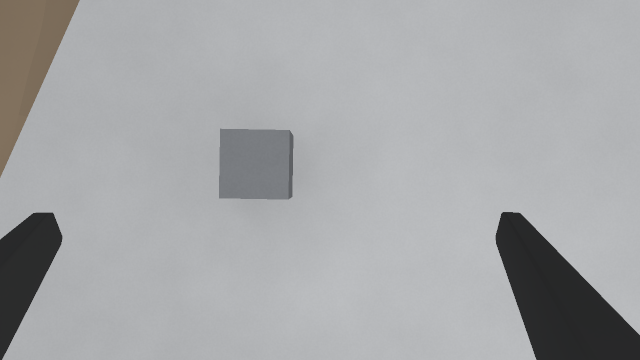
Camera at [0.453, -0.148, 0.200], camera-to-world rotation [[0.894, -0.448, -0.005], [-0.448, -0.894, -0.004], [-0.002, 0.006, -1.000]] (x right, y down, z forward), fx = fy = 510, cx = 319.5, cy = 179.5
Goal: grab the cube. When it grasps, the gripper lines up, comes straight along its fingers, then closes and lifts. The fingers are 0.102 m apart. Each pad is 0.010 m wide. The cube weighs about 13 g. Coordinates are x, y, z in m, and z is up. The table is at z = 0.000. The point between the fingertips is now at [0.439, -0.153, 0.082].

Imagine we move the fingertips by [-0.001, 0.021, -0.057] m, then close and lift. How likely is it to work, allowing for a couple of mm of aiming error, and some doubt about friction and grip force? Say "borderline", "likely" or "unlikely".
borderline
